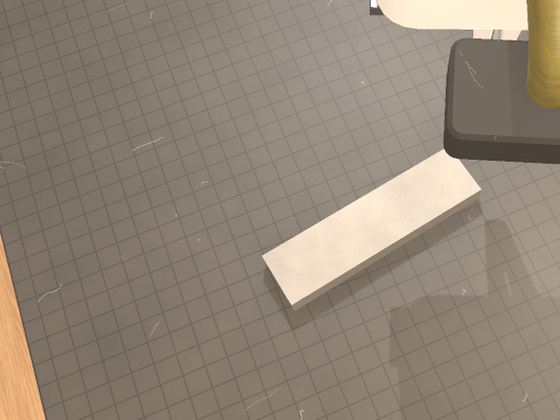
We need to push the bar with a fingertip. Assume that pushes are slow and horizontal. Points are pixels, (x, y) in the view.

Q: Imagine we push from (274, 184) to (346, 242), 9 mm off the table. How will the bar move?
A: It slides, and turns counterclockwise by about 20° (seen from above).

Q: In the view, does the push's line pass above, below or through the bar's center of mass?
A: Below it

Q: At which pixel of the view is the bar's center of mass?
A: (373, 226)
